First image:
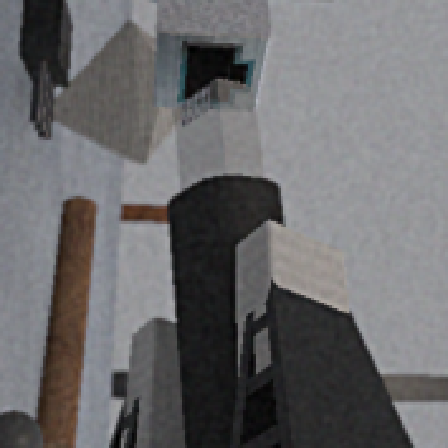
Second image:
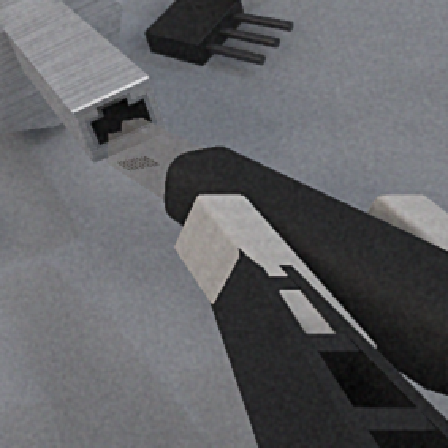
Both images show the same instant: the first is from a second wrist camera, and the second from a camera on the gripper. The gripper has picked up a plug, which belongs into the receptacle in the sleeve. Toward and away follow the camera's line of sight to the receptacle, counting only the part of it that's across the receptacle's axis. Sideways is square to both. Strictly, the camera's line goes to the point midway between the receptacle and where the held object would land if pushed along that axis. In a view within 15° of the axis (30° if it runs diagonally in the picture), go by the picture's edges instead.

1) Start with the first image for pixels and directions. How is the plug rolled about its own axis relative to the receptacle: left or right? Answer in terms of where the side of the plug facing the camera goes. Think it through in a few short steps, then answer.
Across its leading end, its midline runs from [187, 92] to [235, 101]
Matched to the receptacle, that would run from [183, 98] to [241, 95]
So it's rolled about 29° right
=> Right
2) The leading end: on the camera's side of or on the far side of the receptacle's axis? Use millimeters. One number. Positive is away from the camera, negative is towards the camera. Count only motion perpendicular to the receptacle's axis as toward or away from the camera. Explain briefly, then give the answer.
The first image: leading end at [212, 97], receptacle at [209, 74]
The second image: leading end at [129, 143], receptacle at [121, 122]
Let g be the gap along the axis, d the offset away from the first image's camera, and s the offset to the right in the first image
s ≈ 0.5 mm
In the first image it looks 3.3 mm out along the axis: 0.74 g + 0.67 d = 3.3
In the second image it looks -1.7 mm across the axis (right is positive): 0.98 d + 0.17 s = -1.7
Solving: g = 6.1 mm, d = -1.8 mm
=> -1.8
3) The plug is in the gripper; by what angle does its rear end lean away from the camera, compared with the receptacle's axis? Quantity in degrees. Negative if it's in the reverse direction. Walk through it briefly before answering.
If it were straight, the plug would be seen about 49° from end-on
It's seen about 66° from end-on
Its rear end leans 66 - 49 = 17° away from the camera, so its leading end points towards the camera
=> 17
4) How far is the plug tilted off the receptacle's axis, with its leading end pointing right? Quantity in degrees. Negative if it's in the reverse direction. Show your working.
Leading end at [212, 97]
30 mm back along its center line: [233, 298]
If it were straight, that would be at [215, 277]
The difference has a component of 18.8 px right
At about 7.61 px/mm, that's 18.8 / 7.61 = 2.5 mm
Its rear end leans asin(2.5 / 30) = 5° that way, so its leading end points left
=> -5
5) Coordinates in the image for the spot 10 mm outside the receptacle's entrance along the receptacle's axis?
[209, 124]
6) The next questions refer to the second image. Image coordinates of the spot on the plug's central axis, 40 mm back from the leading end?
[371, 279]
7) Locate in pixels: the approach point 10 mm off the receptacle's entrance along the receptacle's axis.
[150, 153]
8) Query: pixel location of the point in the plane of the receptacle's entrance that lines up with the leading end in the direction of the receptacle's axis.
[112, 124]
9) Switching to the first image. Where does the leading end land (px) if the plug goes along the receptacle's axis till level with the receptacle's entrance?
[211, 66]
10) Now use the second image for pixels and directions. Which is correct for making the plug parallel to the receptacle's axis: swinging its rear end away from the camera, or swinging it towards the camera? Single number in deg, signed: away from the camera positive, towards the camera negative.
2
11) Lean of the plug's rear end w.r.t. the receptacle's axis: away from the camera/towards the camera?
Towards
